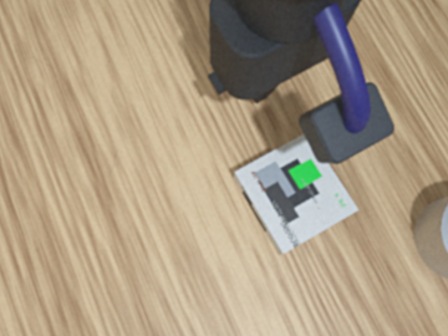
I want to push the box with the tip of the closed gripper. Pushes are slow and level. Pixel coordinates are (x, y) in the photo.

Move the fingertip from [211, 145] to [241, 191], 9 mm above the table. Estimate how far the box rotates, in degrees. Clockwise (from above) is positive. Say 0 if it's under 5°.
-13
